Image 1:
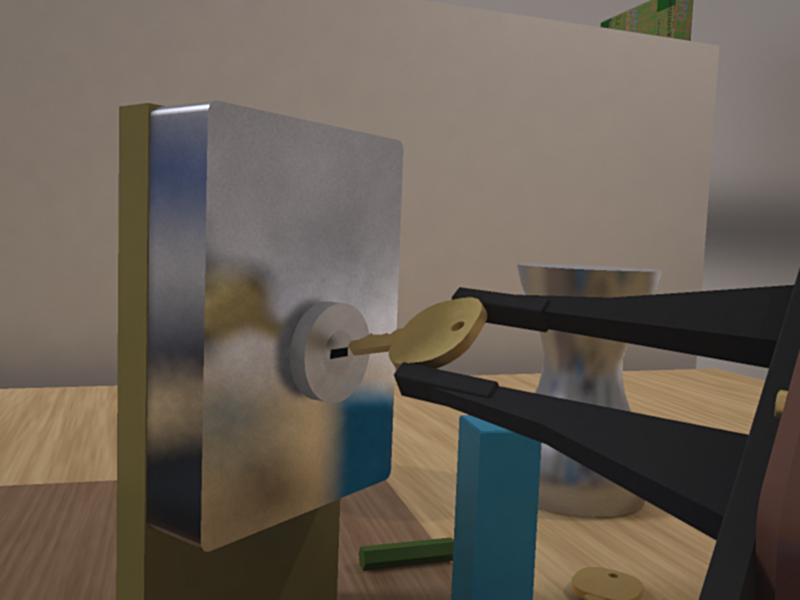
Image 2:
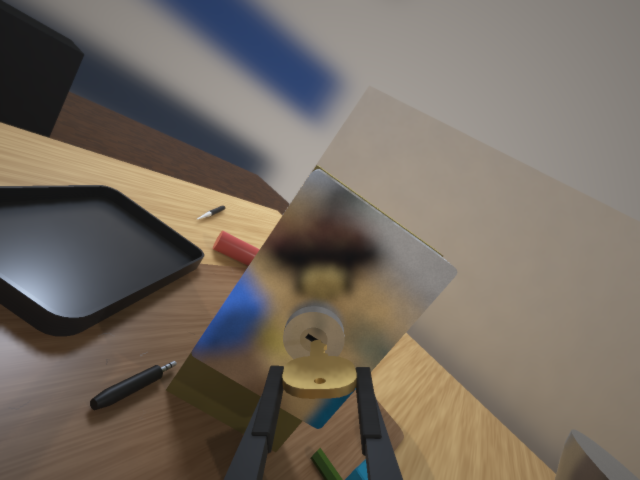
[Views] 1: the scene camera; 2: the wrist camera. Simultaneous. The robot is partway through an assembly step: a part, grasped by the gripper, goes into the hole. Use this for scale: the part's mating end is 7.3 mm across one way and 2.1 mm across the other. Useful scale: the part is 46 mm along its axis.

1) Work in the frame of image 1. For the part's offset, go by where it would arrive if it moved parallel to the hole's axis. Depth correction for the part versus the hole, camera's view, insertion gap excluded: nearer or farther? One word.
nearer
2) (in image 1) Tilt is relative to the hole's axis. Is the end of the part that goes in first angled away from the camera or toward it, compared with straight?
away
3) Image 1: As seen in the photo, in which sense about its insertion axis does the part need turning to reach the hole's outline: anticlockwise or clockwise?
clockwise
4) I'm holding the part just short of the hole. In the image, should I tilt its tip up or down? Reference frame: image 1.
Up
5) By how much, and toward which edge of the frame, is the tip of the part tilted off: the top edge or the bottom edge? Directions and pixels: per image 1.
11° toward the bottom edge
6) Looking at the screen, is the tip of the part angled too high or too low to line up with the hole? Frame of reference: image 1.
Too low
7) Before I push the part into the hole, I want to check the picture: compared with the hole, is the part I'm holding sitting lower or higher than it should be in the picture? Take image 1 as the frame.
higher
